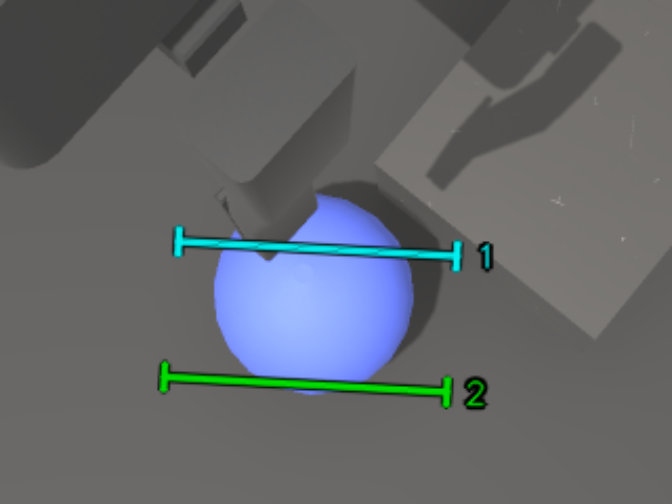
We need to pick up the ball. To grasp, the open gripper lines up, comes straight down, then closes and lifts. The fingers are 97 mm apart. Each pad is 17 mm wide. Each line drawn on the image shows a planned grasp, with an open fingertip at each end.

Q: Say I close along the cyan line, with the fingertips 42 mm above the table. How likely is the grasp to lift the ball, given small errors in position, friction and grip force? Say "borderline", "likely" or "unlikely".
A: likely
